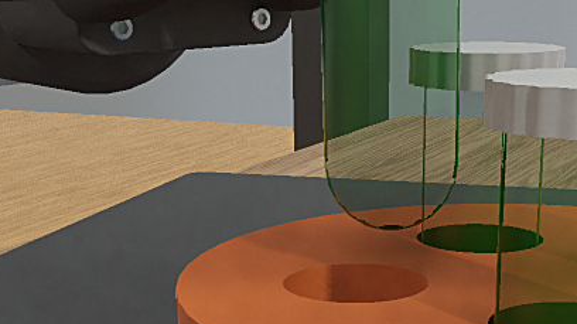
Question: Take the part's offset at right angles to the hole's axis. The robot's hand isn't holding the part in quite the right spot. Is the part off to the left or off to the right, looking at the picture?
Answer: It's off to the right.
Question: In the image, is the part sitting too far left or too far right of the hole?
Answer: Right
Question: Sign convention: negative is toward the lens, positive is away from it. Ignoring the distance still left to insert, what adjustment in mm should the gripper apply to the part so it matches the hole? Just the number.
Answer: -10
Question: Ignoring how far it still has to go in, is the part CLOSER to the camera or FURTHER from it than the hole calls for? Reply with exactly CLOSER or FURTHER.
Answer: FURTHER
